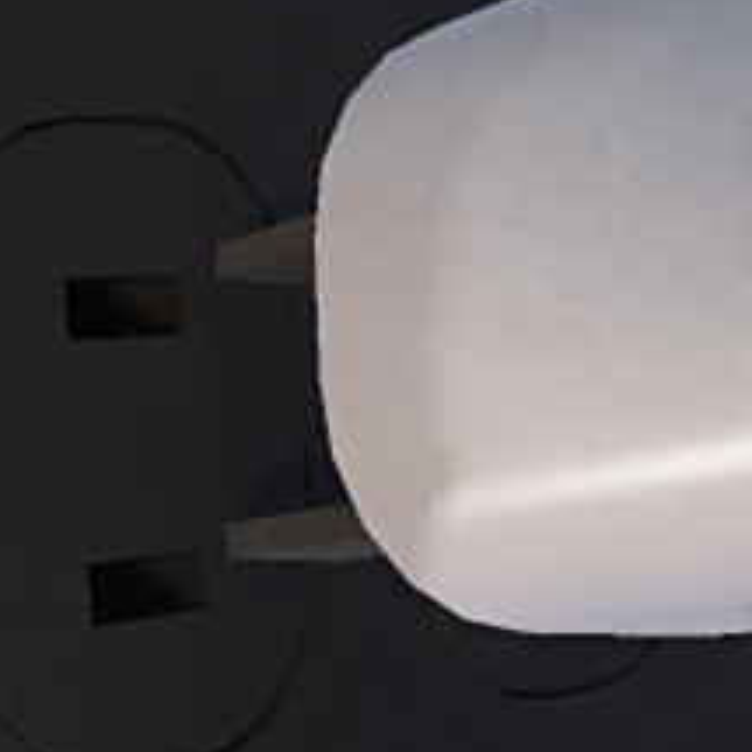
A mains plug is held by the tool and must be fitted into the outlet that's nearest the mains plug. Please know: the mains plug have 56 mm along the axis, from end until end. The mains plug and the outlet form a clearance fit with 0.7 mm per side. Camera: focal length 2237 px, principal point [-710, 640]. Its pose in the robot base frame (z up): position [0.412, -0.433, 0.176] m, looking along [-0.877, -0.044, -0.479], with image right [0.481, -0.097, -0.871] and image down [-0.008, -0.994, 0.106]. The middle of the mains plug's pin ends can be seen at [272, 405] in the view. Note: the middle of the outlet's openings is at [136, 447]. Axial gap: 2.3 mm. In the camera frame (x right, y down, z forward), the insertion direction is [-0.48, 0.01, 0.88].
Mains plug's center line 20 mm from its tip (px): [665, 315]
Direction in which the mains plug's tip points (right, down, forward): [-0.32, 0.07, 0.95]
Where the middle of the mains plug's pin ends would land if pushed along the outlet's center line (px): [229, 410]
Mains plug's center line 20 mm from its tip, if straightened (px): [730, 352]
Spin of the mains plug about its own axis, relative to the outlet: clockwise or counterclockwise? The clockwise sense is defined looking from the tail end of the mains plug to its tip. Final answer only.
Clockwise
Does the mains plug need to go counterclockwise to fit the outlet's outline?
Yes
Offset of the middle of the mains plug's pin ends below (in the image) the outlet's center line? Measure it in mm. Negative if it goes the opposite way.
-1.2
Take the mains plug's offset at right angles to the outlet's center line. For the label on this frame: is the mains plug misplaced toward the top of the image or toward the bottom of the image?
Top
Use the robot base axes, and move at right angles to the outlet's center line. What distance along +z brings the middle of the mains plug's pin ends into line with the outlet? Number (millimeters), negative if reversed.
6.4
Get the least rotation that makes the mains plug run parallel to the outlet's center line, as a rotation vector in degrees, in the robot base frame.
[0, 10, -4]
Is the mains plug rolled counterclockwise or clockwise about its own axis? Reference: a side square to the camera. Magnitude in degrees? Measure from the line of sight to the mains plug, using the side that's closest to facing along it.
Clockwise, 13 degrees
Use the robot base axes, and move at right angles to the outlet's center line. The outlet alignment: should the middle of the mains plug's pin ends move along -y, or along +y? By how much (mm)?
-y, 1.3 mm
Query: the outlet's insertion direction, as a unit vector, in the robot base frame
[-1.00, 0.00, 0.00]
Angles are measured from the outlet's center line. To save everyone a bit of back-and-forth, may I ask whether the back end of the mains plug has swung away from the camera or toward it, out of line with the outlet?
Toward
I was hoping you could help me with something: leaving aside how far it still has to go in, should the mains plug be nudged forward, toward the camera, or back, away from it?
forward
